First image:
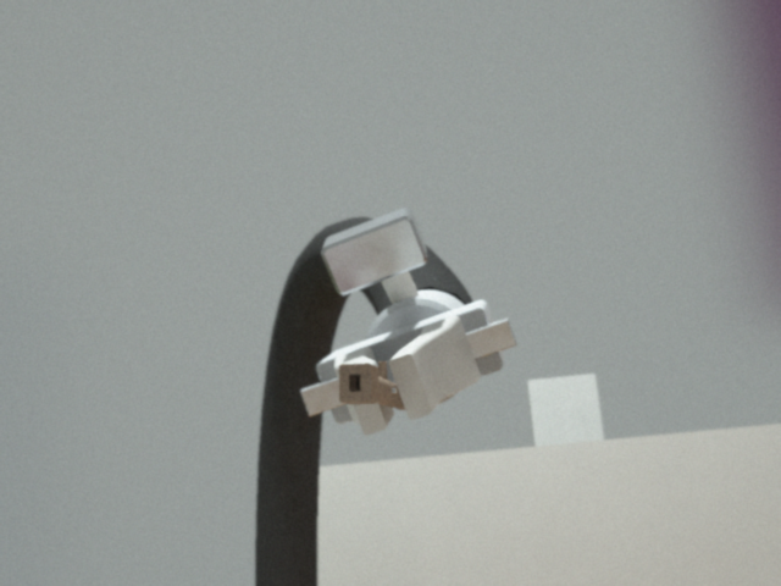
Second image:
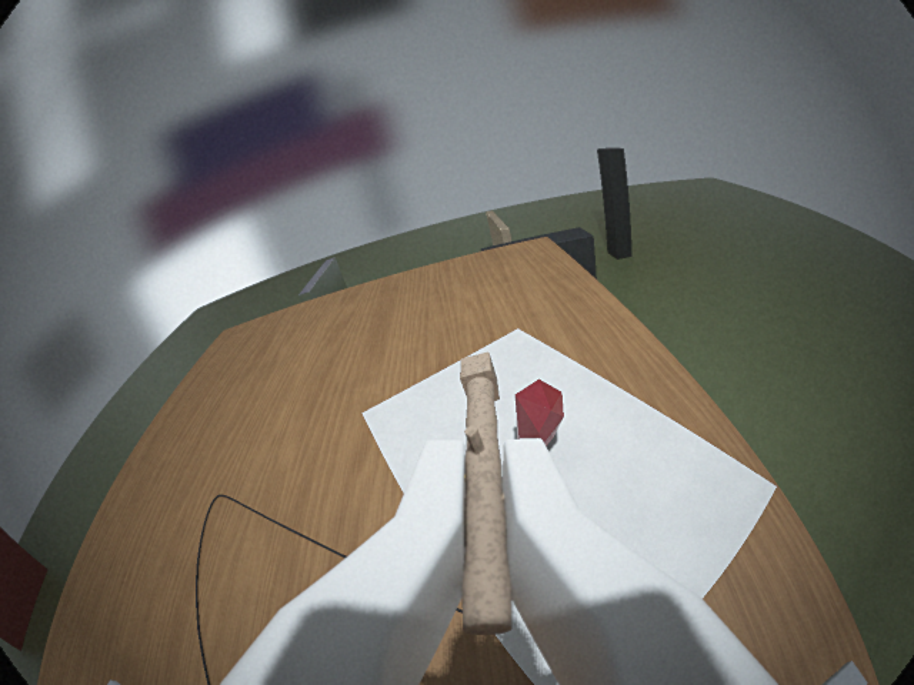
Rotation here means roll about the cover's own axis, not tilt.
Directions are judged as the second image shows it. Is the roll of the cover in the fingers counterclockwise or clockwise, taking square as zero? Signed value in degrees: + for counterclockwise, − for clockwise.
16
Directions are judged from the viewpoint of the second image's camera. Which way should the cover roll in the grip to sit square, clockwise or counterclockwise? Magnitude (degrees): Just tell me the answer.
clockwise, 16°
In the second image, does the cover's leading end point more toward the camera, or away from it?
away
